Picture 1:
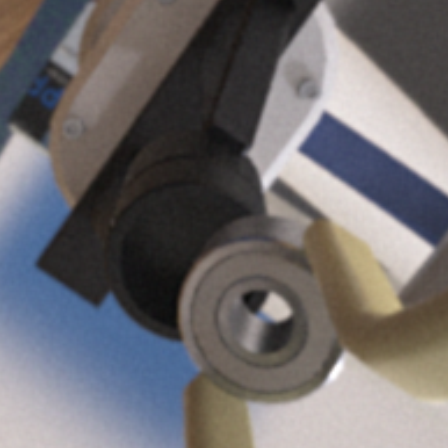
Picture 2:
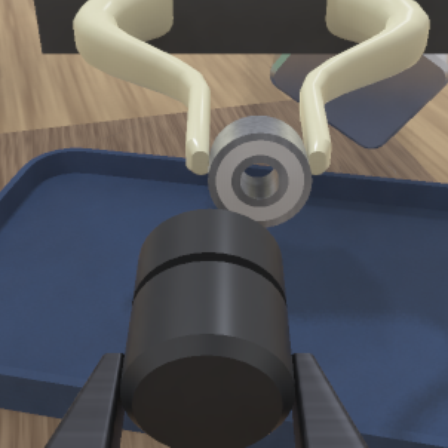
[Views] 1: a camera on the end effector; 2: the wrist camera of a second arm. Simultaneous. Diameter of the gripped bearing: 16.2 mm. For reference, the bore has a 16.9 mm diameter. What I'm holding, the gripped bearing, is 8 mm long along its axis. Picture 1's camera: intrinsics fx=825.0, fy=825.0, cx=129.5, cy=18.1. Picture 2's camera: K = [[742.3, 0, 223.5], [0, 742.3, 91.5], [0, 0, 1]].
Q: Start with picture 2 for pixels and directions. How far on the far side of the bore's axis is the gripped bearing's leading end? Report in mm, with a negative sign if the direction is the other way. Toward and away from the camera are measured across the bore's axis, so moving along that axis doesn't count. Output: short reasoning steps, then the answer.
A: Picture 2: leading end at (259,181), bore at (210,263)
Picture 1: leading end at (269,292), bore at (188,265)
Let g be the gap along the axis, d the offset away from picture 2's camera, and s the offset to the right in picture 2
s ≈ 7.7 mm
In picture 2 it looks 12.6 mm out along the axis: 0.68 g - 0.73 d + 0.04 s = 12.6
In picture 1 it looks 8.6 mm across the axis (right is positive): -0.84 d + 0.53 s = 8.6
Solving: g = 12.3 mm, d = -5.4 mm
=> -5.4

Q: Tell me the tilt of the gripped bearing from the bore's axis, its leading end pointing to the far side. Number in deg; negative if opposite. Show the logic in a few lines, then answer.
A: Leading end at (259,181)
10 mm back along its center line: (257,156)
If it were straight, that would be at (257,145)
The difference has a component of 10.0 px to the far side
At about 4.93 px/mm, that's 10.0 / 4.93 = 2.0 mm
Its tail end leans asin(2.0 / 10) = 12° that way, so its leading end points to the near side
=> -12

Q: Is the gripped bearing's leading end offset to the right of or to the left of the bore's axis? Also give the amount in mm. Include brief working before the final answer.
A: Leading end at (259,181), bore at (210,263)
Gap along the axis ≈ 12.4 mm
Pushed straight in, it lands at (263,234)
Its miss has a component of 53.7 px right
Scale that way ≈ 7.0 px/mm
Offset = 53.7 / 7.0 = 7.7 mm
=> 7.7 mm right
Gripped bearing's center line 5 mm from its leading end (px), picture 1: (264,309)
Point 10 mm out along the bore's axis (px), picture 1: (186,305)
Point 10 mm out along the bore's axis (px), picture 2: (211,218)
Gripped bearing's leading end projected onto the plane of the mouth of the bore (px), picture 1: (262,242)

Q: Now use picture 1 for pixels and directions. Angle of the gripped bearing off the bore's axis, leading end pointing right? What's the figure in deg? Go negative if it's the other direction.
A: 9
